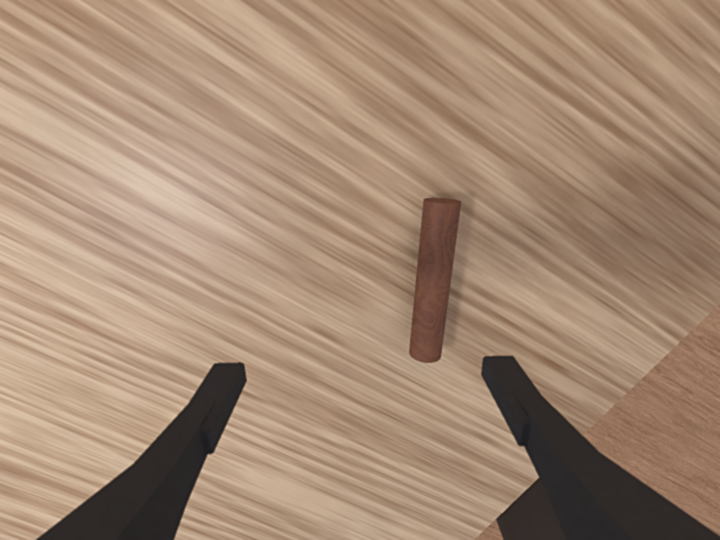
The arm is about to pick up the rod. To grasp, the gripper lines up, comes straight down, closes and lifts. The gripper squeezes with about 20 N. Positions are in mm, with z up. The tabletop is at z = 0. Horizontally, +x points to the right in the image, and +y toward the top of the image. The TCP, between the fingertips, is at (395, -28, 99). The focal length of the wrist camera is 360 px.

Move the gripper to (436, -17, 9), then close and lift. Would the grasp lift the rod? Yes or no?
Yes

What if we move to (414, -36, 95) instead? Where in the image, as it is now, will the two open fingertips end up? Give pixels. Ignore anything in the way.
(307, 385) and (530, 379)

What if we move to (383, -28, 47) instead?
(251, 304) and (418, 300)

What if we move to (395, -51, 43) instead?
(283, 344) and (439, 340)

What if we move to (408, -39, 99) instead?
(286, 401) and (514, 395)

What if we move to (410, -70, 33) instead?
(318, 364) and (461, 361)

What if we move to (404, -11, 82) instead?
(281, 304) and (496, 298)
